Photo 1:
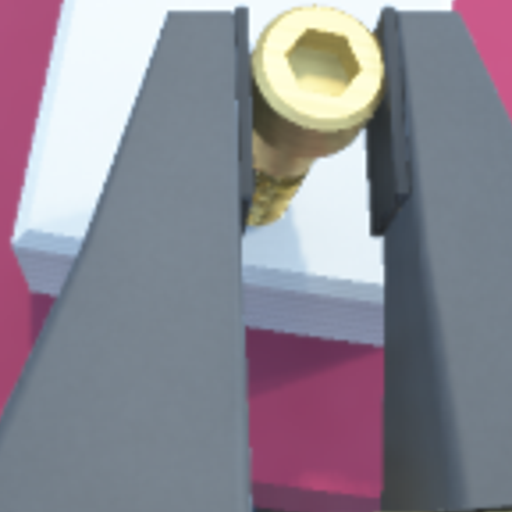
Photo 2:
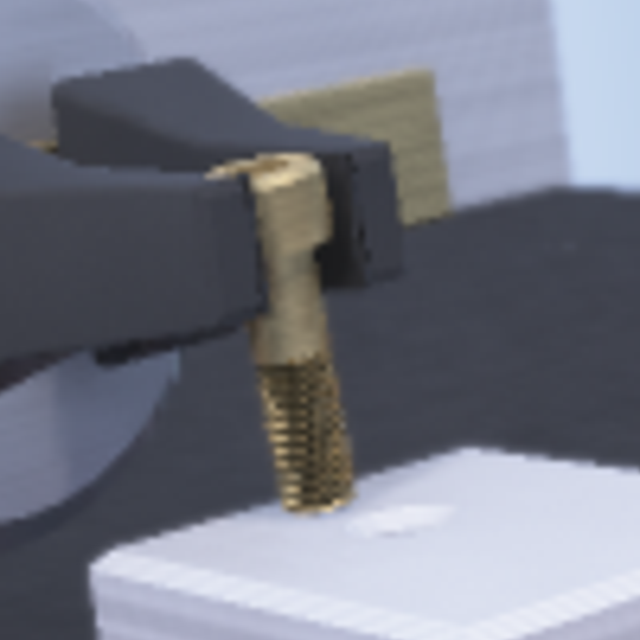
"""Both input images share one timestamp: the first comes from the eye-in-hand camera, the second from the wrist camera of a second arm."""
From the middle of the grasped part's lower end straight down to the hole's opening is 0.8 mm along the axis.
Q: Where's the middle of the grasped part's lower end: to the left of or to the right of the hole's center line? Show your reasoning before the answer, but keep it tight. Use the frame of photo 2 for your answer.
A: Bottom at [320, 502], hole at [403, 520]
Gap along the axis ≈ 0.8 mm
Pushed straight in, it lands at [321, 510]
Its miss has a component of 80.0 px to the left
Scale that way ≈ 10.17 px/mm
Offset = 80.0 / 10.17 = 7.9 mm
Answer: Left

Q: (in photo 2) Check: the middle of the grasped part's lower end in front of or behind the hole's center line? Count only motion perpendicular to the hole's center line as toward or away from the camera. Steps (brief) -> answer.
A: Photo 2: bottom at [320, 502], hole at [403, 520]
Photo 1: bottom at [255, 195], hole at [259, 97]
Let g be the gap along the axis, d the offset away from photo 2's camera, and s the offset to the right in photo 2
s ≈ -7.9 mm
In photo 2 it looks 2.9 mm out along the axis: 0.97 g + 0.22 d = 2.9
In photo 1 it looks -11.0 mm out along the axis: 0.39 g - 0.79 d + 0.48 s = -11.0
Solving: g = 0.8 mm, d = 9.5 mm
Answer: Behind

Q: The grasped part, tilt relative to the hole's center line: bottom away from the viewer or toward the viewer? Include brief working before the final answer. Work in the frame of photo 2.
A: If it were straight, the grasped part would be seen about 78° from end-on
It's seen about 72° from end-on
Its upper end leans 78 - 72 = 6° toward the viewer, so its bottom points away from the viewer
Answer: Away

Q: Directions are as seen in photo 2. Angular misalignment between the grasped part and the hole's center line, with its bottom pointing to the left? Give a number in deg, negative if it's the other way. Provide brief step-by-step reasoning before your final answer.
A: Bottom at [320, 502]
30 mm back along its center line: [265, 213]
If it were straight, that would be at [279, 206]
The difference has a component of 14.6 px to the left
At about 10.25 px/mm, that's 14.6 / 10.25 = 1.4 mm
Its upper end leans asin(1.4 / 30) = 3° that way, so its bottom points to the right
Answer: -3
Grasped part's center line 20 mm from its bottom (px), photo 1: [290, 126]
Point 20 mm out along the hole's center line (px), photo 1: [274, 22]
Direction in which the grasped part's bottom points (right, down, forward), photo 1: [-0.10, 0.43, 0.90]
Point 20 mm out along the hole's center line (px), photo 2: [376, 318]
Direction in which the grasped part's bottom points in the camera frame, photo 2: [0.16, 0.95, 0.26]
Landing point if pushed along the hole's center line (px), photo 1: [254, 197]
